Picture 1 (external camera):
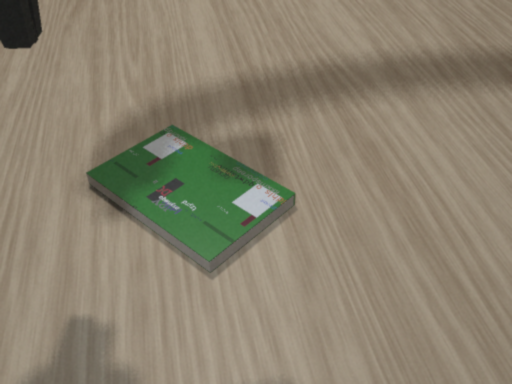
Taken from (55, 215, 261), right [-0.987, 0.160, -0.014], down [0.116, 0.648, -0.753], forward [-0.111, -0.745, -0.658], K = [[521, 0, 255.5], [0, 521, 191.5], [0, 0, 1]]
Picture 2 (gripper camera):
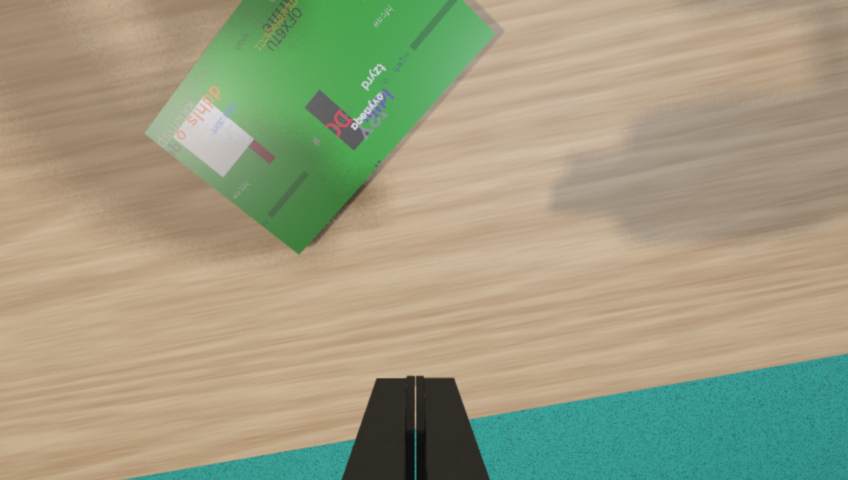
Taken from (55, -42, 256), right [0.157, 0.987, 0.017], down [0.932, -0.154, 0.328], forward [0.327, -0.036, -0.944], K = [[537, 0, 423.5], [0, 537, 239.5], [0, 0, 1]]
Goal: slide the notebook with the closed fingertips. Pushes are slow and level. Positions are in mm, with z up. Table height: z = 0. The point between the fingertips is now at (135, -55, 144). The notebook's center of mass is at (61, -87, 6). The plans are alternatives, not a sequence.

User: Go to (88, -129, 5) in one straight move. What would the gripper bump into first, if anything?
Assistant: The notebook

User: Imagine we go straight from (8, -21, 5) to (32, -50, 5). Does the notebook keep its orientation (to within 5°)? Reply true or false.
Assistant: true

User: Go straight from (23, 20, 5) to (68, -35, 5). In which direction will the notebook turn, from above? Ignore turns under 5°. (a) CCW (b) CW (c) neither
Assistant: b

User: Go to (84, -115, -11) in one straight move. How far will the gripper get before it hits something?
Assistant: About 148 mm

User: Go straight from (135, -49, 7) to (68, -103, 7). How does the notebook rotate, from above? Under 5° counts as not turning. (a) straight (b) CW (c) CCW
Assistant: b

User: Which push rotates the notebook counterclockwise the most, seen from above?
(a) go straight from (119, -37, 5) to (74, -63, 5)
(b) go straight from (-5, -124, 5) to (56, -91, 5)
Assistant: (a)

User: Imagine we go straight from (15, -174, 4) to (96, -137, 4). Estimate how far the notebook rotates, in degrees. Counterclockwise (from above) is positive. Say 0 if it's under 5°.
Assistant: 29

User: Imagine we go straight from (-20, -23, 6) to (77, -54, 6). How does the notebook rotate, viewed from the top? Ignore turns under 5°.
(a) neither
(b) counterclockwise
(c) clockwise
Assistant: c

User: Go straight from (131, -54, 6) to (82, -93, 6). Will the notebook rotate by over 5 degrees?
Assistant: Yes
